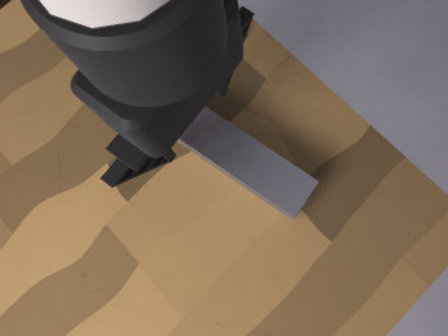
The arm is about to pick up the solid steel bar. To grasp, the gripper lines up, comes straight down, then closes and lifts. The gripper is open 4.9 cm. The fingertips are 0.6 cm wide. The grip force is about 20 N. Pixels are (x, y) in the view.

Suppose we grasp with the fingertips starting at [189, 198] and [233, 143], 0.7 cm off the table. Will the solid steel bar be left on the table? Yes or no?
Yes
